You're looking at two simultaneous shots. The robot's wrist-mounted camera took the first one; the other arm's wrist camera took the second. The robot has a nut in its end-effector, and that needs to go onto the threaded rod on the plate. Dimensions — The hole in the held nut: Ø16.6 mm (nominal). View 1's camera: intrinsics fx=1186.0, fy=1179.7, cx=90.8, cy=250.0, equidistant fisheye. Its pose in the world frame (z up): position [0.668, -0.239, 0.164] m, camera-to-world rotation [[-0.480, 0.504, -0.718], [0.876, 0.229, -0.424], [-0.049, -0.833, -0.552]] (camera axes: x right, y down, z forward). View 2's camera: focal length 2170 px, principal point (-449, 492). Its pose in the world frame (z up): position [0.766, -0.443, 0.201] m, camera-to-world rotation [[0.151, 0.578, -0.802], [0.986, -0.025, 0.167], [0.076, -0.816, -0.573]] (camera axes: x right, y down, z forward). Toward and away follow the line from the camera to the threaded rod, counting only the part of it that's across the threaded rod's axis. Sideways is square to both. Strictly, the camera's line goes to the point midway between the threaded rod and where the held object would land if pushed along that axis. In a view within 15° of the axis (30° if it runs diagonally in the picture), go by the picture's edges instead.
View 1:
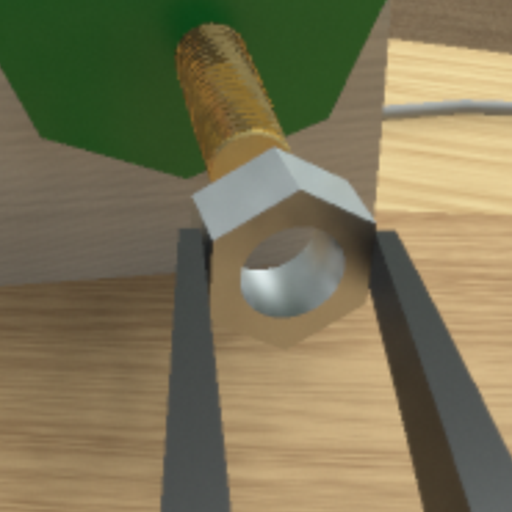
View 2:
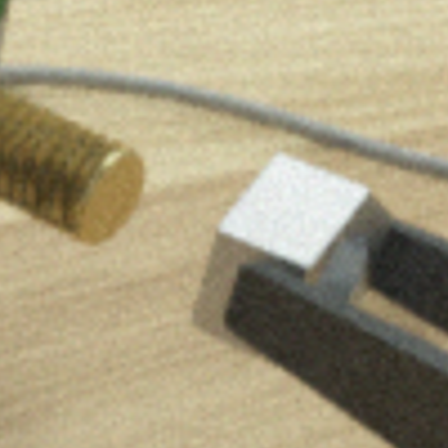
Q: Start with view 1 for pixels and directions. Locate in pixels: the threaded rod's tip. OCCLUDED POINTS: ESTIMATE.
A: (251, 170)

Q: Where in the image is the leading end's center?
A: (267, 227)

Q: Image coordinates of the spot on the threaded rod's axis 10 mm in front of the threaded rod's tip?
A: (262, 199)

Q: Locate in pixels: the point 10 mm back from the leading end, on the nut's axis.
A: (286, 260)

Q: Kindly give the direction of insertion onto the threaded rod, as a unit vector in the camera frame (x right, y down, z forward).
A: [-0.06, -0.55, 0.83]

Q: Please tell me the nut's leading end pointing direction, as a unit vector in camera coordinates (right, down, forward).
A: [-0.16, -0.54, 0.83]

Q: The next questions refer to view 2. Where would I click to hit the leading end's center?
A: (247, 250)

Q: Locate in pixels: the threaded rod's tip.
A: (114, 200)

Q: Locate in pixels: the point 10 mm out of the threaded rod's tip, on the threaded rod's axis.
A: (169, 227)

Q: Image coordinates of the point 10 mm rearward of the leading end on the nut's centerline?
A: (312, 277)

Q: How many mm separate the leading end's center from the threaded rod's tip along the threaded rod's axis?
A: 24 mm

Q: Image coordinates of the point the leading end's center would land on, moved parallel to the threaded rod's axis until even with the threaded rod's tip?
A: (112, 184)

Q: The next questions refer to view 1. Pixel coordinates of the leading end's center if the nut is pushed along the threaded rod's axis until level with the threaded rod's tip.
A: (243, 156)

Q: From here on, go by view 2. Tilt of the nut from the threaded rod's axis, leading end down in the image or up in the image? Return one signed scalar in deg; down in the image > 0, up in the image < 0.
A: 3

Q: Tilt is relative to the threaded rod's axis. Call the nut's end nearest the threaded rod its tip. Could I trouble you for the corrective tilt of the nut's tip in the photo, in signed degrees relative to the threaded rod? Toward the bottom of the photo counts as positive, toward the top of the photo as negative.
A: -3°

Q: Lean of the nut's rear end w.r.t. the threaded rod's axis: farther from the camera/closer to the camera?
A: farther

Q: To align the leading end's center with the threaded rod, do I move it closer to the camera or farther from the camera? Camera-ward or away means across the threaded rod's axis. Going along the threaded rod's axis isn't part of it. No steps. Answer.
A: farther

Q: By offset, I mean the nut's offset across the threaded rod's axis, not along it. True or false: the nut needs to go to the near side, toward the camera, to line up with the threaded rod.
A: False

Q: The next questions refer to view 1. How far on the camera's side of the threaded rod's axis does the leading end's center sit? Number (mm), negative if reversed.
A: 3

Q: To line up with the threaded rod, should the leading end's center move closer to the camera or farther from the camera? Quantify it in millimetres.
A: 3 mm farther
